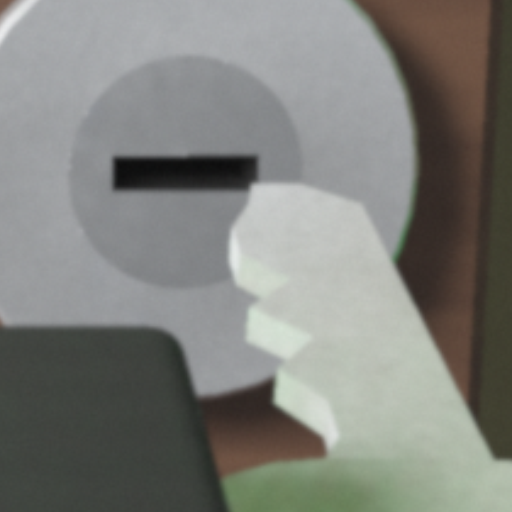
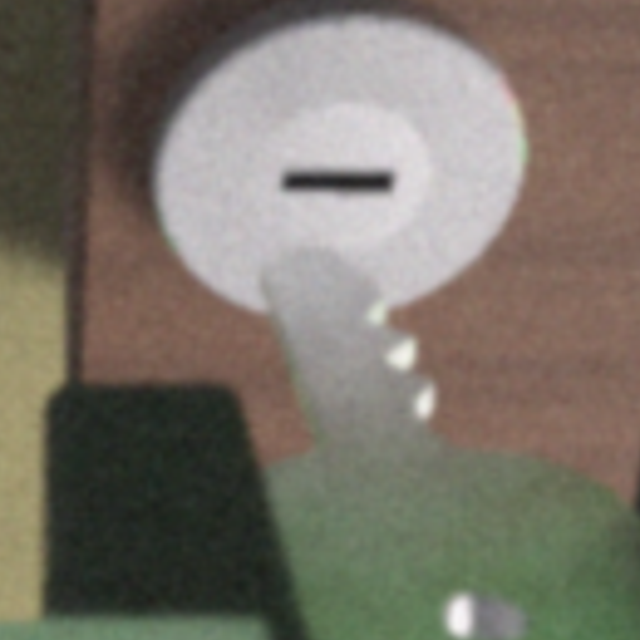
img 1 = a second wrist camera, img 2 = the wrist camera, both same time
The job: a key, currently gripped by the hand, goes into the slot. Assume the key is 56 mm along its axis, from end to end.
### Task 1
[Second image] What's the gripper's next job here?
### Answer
Swing the key's back end 6 deg left and 14 deg farther from the camera, pivoting on its tip. Move the key 3 mm right and 1 mm farther from the camera. Then slide it straight in.
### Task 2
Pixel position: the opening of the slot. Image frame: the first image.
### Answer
[185, 173]
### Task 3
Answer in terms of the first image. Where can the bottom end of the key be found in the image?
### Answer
[273, 198]
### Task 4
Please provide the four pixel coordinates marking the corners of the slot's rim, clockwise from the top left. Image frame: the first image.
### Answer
[112, 155], [259, 154], [257, 190], [111, 191]
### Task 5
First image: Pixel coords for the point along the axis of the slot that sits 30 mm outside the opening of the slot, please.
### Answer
[285, 252]
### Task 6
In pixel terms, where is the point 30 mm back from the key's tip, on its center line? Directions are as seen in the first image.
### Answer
[380, 449]
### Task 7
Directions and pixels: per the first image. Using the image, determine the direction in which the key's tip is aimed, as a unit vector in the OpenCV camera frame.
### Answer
[0.00, -0.45, 0.89]
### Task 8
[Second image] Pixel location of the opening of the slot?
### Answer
[338, 181]
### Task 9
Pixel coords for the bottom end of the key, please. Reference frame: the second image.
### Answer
[312, 258]
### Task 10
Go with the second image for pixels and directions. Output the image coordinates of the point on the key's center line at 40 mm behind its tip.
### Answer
[431, 527]
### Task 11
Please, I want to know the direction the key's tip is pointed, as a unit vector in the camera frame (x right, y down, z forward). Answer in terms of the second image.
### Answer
[0.00, -0.45, 0.89]
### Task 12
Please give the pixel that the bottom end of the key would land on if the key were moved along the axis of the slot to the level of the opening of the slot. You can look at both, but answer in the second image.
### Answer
[296, 179]
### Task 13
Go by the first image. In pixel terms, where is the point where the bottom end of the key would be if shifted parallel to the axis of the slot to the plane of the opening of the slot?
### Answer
[238, 174]
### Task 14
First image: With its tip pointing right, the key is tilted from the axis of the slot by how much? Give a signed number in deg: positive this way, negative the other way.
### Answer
1
